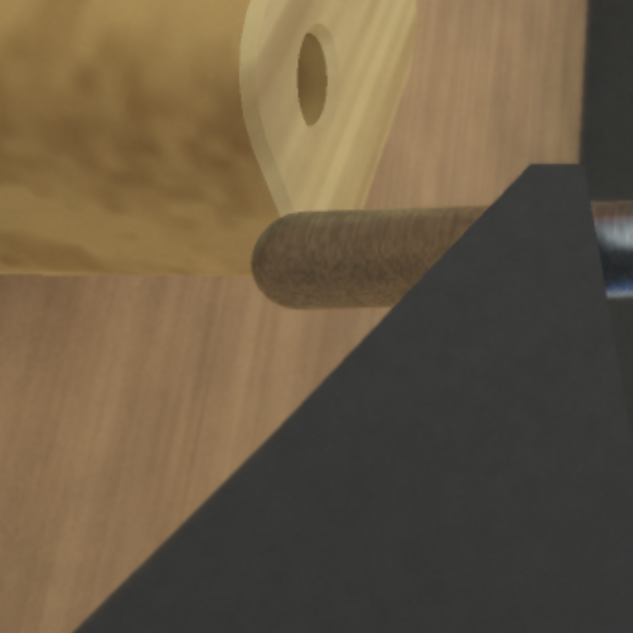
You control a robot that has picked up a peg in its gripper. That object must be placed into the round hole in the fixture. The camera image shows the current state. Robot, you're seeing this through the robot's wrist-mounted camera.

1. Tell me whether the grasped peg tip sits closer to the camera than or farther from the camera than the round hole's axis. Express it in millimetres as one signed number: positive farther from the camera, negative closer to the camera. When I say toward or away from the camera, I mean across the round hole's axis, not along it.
-14

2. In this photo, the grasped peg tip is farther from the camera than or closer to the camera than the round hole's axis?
Closer

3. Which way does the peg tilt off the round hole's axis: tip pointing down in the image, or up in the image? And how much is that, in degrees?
Down, 2°
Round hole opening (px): (319,79)
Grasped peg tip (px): (256,261)
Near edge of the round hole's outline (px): (301,75)
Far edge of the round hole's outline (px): (336,83)
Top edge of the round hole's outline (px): (320,33)
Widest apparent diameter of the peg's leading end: 45 px
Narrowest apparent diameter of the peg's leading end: 21 px
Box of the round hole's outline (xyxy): [301, 33, 336, 125]

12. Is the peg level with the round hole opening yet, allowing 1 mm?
Yes
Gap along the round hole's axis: 0 mm
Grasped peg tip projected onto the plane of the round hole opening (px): (254,261)
